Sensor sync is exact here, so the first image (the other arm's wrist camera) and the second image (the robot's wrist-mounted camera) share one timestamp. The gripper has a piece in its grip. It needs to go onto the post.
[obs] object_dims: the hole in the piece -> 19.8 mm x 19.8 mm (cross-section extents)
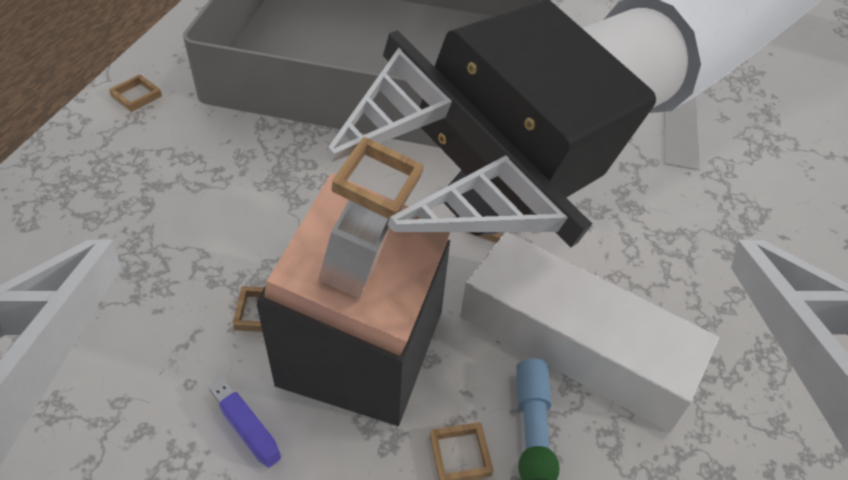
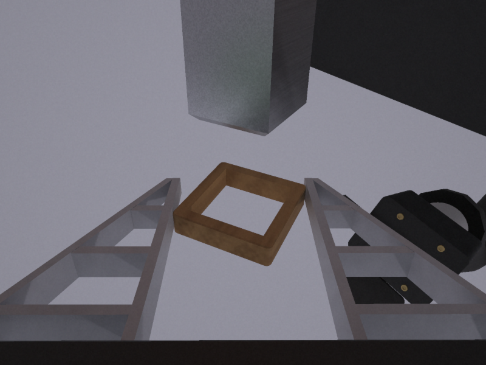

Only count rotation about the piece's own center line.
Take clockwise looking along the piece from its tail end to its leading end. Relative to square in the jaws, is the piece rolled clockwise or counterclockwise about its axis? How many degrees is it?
26° counterclockwise
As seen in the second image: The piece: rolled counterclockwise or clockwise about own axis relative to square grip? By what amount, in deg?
26° clockwise
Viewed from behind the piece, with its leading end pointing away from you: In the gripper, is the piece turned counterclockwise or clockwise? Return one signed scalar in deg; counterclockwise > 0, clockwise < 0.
26
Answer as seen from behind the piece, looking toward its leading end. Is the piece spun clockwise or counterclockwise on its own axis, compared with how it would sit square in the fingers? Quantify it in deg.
26° counterclockwise
